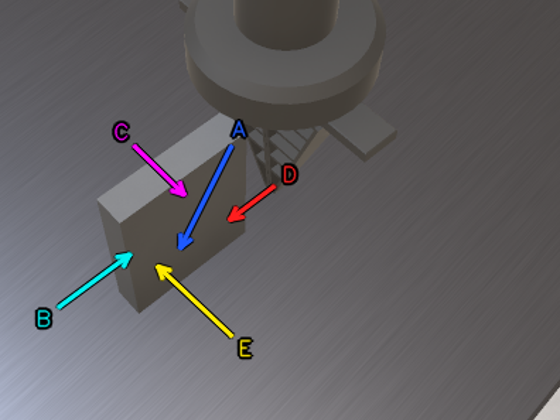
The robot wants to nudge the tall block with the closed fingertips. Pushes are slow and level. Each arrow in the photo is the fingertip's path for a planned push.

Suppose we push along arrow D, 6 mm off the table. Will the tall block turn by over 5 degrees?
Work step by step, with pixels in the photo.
The push goes from [273, 186] to [230, 219].
In the photo, it goes mostly left.
The center of mass is at [178, 217]. Projected to the push's height, it's at [182, 255].
The push's line passes through the center of mass.
Pushing left, through the center of mass, slides it with almost no turn.
Answer: No.
